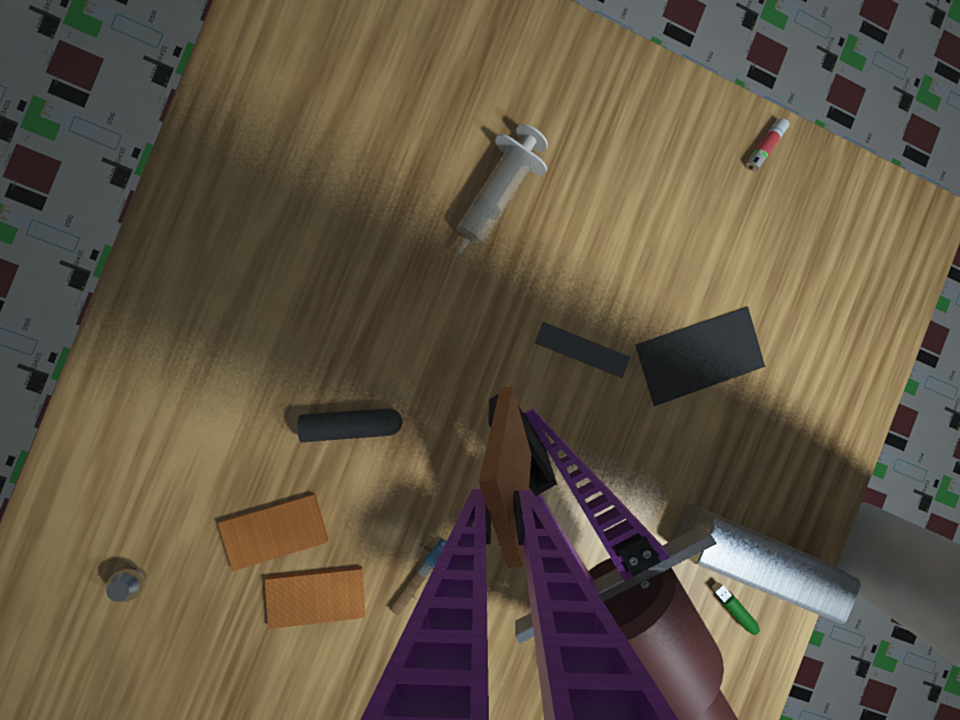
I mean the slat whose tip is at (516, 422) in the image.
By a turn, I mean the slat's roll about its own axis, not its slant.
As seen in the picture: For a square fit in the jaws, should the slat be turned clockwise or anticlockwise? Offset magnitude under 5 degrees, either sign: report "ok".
Clockwise
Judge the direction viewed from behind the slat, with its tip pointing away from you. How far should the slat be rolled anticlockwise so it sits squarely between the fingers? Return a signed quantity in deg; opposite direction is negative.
-17
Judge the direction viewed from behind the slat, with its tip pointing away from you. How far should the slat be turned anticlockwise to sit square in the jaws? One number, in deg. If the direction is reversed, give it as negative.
-17
